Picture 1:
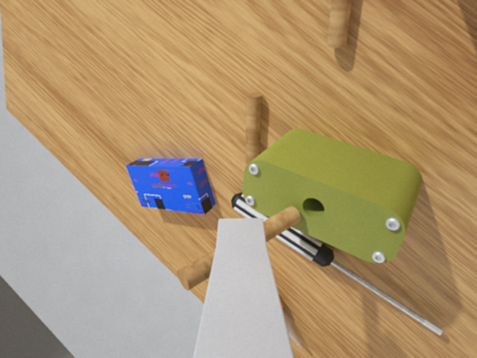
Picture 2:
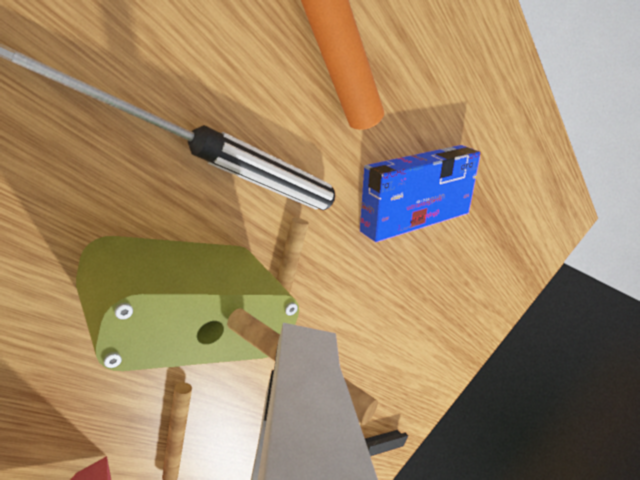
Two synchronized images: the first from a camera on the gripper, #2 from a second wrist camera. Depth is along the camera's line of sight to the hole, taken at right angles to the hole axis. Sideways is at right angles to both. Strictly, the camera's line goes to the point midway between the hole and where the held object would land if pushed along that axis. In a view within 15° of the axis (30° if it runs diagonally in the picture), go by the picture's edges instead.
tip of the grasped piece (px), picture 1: (293, 214)
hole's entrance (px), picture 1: (313, 208)
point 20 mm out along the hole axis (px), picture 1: (293, 233)
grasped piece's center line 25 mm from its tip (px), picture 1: (252, 239)
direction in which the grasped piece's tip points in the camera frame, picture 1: [0.77, -0.35, 0.53]
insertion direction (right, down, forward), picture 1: [0.54, -0.44, 0.72]
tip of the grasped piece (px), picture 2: (236, 318)
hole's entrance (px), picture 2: (210, 332)
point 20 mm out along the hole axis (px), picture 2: (232, 368)
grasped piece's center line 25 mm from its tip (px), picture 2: (287, 354)
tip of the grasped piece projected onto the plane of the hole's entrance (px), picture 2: (234, 316)
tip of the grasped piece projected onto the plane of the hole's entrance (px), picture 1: (295, 212)
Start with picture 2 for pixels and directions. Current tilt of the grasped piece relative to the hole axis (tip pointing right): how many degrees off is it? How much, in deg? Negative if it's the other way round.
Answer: -16
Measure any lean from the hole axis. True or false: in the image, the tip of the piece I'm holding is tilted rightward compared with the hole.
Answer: False
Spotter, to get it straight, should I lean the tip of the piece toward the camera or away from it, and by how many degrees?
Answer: Away from the camera, 10°
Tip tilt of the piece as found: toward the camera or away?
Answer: As found, the tip is tilted 10° toward the camera.
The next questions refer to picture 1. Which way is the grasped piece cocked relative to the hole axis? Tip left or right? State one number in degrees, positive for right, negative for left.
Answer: 16
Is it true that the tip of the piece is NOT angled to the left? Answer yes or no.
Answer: yes
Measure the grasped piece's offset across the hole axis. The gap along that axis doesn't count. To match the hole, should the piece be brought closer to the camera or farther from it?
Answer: Closer
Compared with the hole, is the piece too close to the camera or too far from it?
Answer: Too far
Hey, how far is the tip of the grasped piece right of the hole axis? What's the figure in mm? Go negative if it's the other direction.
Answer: -4.9
